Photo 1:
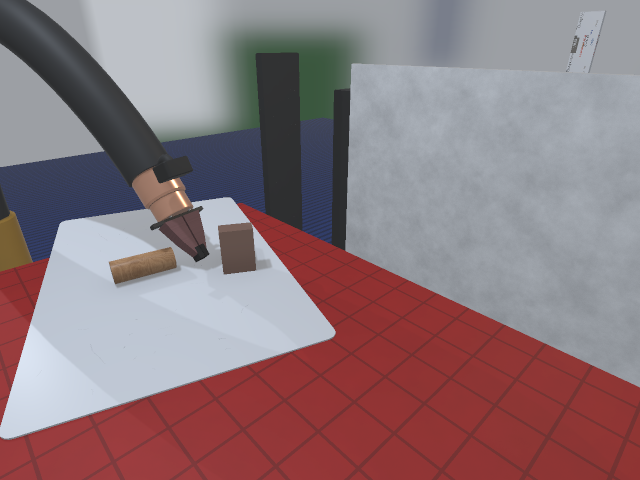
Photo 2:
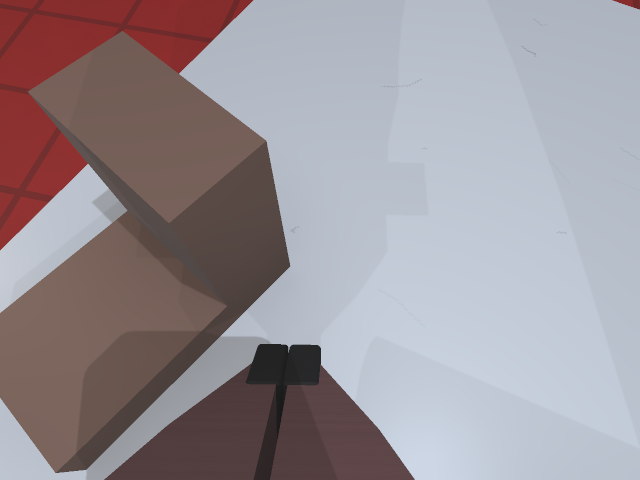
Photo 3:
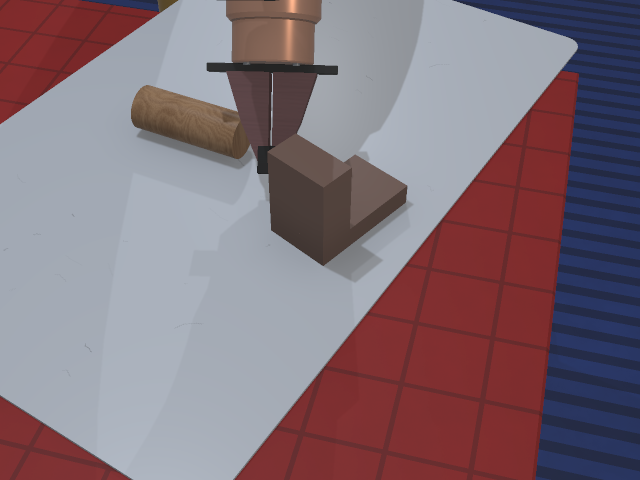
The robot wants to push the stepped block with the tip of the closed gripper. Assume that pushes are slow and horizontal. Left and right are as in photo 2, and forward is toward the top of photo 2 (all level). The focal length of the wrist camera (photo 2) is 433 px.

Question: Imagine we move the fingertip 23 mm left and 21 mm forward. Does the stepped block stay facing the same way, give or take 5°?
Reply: Yes.
